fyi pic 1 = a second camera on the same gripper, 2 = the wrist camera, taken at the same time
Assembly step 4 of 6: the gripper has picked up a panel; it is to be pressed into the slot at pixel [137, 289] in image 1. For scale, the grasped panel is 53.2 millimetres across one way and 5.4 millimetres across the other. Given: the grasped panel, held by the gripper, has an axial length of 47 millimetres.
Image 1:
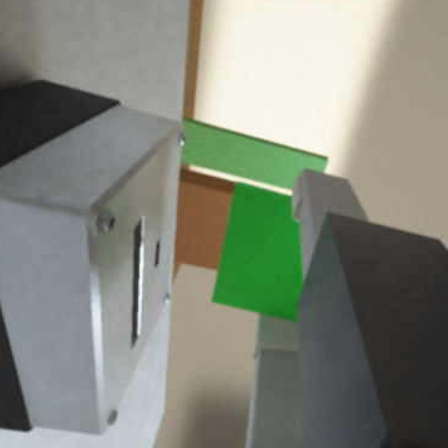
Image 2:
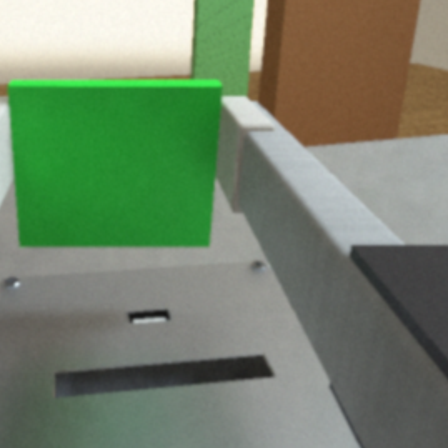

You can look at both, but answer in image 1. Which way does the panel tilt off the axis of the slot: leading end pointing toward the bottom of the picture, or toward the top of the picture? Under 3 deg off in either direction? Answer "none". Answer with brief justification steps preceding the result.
Leading end at (223, 245)
30 mm back along its center line: (295, 263)
If it were straight, that would be at (295, 261)
The difference has a component of 2.5 px toward the bottom of the picture
At about 2.43 px/mm, that's 2.5 / 2.43 = 1.0 mm
Its tail end leans asin(1.0 / 30) = 2° that way, so its leading end points toward the top of the picture
Answer: none

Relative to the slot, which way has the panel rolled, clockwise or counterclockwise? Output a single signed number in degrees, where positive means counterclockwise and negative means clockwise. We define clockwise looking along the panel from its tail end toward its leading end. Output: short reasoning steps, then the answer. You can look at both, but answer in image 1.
Across its leading end, its midline runs from (212, 298) to (236, 182)
Matched to the slot, that would run from (214, 294) to (234, 185)
So it's rolled about 7° clockwise
Answer: -7

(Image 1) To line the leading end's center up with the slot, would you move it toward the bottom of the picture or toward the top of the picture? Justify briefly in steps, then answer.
Leading end at (223, 245), slot at (137, 289)
Gap along the axis ≈ 24.7 mm
Pushed straight in, it lands at (160, 231)
Its miss has a component of 61.9 px toward the top of the picture
Scale that way ≈ 2.72 px/mm
Offset = 61.9 / 2.72 = 22.8 mm
Answer: down

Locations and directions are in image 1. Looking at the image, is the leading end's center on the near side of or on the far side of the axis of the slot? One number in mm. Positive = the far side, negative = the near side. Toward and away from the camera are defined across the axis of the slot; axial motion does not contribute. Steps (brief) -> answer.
Image 1: leading end at (223, 245), slot at (137, 289)
Image 2: leading end at (114, 242), slot at (164, 374)
Let g be the gap along the axis, d the offset away from image 1's camera, and s the offset downward in image 1
s ≈ -22.8 mm
In image 1 it looks 26.4 mm out along the axis: 0.97 g + 0.23 d + 0.02 s = 26.4
In image 2 it looks 32.0 mm out along the axis: 0.72 g + 0.63 d - 0.3 s = 32.0
Solving: g = 25.0 mm, d = 11.4 mm
Answer: +11.4
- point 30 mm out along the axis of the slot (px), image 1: (222, 306)
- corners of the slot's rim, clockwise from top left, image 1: (143, 216), (139, 334), (131, 349), (134, 229)
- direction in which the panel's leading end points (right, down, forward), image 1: [-0.96, -0.25, -0.11]
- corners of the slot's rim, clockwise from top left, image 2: (55, 371), (262, 353), (275, 376), (55, 396)
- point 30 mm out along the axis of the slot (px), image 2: (168, 272)
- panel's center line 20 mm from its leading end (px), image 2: (114, 179)
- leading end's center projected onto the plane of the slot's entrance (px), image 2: (114, 315)

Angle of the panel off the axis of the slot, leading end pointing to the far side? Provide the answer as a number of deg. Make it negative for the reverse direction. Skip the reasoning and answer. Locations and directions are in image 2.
+3
